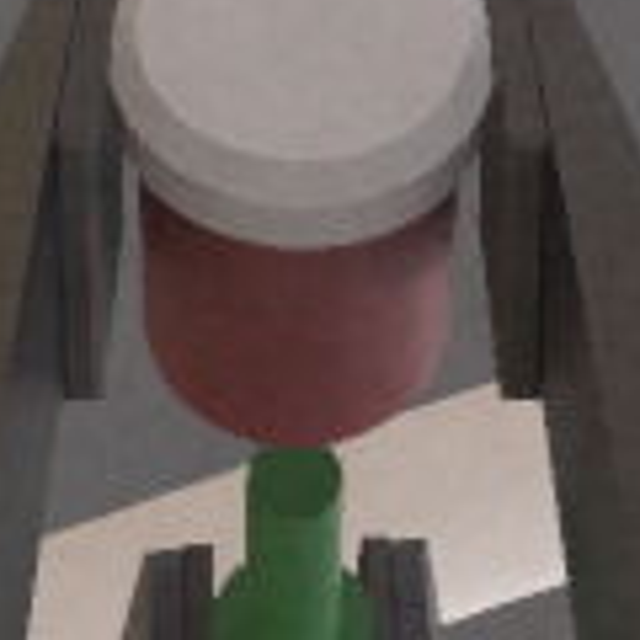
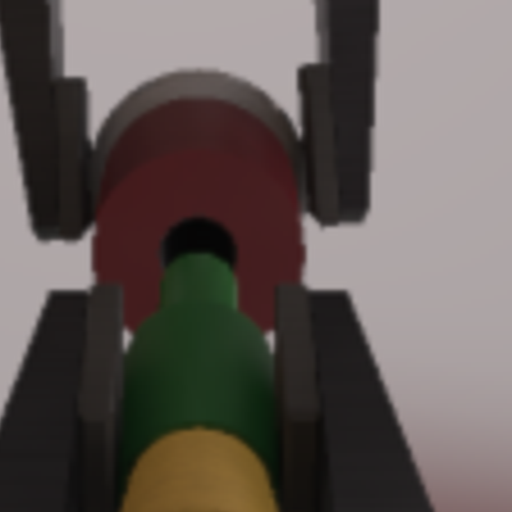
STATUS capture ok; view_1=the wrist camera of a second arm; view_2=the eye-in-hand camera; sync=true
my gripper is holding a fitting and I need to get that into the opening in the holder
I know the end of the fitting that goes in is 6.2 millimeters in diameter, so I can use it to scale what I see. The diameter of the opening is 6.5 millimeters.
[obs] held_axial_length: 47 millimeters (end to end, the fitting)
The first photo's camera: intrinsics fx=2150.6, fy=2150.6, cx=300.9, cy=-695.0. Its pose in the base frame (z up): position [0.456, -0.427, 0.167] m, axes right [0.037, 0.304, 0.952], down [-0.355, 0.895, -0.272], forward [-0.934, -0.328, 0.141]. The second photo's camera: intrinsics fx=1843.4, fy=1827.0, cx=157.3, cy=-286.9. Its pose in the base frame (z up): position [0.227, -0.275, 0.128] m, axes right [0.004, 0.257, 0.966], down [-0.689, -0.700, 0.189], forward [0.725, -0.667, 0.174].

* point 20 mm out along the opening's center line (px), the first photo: (292, 501)
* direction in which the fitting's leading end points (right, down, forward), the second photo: [0.02, -0.06, 1.00]
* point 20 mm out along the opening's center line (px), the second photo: (198, 345)
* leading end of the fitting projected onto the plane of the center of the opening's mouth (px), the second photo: (198, 231)
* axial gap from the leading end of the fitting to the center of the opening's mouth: 14.0 mm
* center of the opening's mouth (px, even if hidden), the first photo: (296, 302)
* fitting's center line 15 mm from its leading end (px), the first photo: (292, 613)
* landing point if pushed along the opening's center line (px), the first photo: (298, 333)
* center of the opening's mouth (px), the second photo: (198, 254)
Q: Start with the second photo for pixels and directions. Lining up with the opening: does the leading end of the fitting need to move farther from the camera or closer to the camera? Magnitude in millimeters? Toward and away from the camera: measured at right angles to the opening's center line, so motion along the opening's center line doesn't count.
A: farther, 2.1 mm
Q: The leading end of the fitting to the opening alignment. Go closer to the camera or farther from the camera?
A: farther
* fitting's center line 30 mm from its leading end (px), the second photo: (199, 462)
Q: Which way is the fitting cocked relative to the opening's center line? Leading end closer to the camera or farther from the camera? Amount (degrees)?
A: 0°
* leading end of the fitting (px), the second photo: (198, 289)
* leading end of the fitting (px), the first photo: (295, 475)
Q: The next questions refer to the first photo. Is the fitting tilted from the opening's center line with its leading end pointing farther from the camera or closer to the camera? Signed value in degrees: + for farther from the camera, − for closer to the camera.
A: 0
